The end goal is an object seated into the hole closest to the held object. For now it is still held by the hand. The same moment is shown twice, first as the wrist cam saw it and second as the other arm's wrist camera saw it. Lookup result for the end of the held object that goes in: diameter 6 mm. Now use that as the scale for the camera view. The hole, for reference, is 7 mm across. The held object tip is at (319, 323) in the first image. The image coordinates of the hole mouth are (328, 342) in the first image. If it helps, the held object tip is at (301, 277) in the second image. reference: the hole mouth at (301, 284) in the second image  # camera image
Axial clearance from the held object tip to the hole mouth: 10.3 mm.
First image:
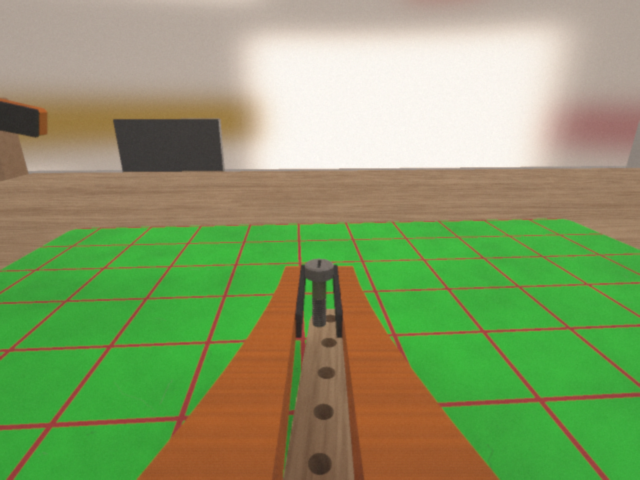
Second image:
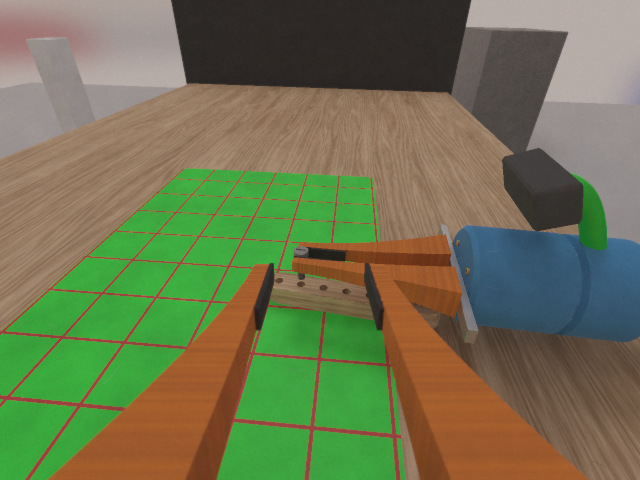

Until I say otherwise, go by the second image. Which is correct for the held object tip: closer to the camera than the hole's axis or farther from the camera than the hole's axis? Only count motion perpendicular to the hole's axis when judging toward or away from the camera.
Closer
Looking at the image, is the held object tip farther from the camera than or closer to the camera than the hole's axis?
Closer
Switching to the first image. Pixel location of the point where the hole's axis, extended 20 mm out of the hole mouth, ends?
(329, 302)
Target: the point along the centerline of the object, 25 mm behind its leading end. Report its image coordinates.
(319, 269)
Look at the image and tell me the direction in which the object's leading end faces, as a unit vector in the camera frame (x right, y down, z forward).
[0.00, 0.94, 0.35]
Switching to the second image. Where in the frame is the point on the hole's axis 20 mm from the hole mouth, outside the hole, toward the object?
(300, 265)
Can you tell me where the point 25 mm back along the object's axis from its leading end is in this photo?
(300, 252)
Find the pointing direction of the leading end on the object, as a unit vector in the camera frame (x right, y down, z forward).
[-0.02, 0.83, 0.55]
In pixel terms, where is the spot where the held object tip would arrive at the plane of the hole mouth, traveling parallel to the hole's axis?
(301, 287)
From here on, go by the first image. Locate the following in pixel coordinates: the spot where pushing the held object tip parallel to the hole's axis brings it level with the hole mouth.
(319, 344)
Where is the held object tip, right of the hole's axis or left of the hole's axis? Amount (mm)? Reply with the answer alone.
Left, 4.1 mm
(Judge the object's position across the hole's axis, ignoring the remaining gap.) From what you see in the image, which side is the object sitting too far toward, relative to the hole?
The left
